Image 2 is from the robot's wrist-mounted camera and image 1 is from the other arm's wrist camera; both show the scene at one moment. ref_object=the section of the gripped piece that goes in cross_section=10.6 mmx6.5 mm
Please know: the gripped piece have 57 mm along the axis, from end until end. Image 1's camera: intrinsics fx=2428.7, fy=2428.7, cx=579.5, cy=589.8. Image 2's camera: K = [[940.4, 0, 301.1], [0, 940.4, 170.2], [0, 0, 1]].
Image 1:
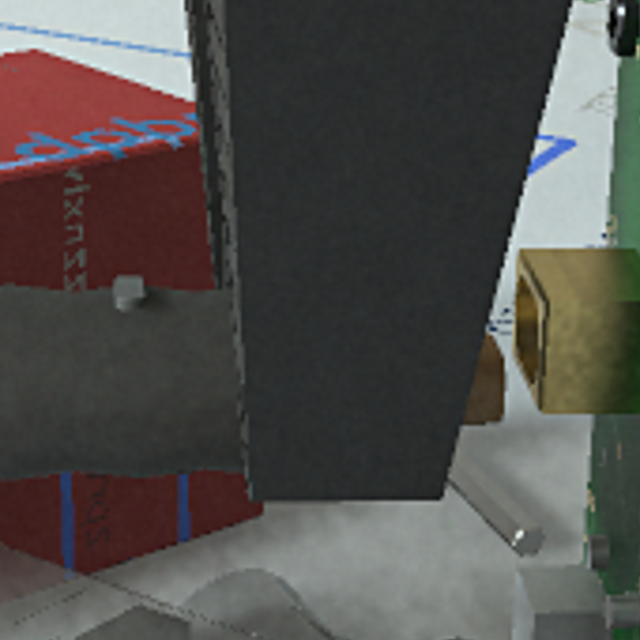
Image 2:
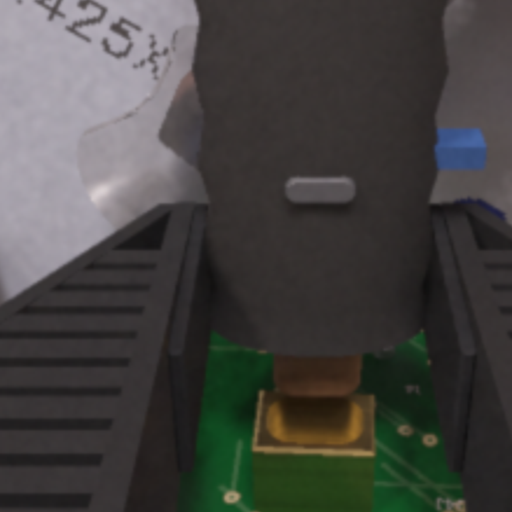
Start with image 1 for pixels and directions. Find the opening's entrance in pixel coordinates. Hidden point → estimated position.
[527, 329]
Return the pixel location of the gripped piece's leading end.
[495, 377]
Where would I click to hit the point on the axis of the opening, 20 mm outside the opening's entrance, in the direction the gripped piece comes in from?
[296, 330]
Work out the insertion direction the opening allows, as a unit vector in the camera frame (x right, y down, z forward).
[0.98, -0.02, 0.20]
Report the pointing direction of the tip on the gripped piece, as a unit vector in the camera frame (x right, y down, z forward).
[0.98, -0.02, 0.20]
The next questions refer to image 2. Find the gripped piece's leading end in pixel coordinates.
[316, 378]
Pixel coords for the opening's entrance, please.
[315, 419]
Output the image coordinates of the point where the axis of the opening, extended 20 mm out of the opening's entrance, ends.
[316, 284]
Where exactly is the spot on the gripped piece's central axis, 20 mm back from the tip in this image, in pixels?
[318, 243]
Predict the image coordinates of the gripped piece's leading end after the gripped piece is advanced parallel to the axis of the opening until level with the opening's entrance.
[316, 394]
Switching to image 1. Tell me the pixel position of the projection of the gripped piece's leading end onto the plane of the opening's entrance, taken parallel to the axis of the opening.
[524, 376]
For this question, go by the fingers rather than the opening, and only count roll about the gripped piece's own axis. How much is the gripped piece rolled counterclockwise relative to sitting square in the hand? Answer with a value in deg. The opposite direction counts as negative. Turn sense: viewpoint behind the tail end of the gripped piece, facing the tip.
0
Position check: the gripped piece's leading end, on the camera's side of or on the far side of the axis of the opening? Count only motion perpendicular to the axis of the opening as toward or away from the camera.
Far side
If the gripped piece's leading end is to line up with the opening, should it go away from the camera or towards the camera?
Towards
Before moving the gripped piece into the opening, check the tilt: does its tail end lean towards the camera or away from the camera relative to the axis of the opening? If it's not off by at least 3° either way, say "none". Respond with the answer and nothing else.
none
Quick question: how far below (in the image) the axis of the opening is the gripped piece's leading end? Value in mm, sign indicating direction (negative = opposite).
4
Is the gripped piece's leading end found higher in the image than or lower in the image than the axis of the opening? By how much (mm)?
4 mm lower
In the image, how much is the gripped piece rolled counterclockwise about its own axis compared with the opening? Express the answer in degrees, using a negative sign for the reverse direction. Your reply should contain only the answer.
3
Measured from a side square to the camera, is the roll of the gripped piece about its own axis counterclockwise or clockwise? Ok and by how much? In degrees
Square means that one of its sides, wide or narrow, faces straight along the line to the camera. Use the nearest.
18° clockwise
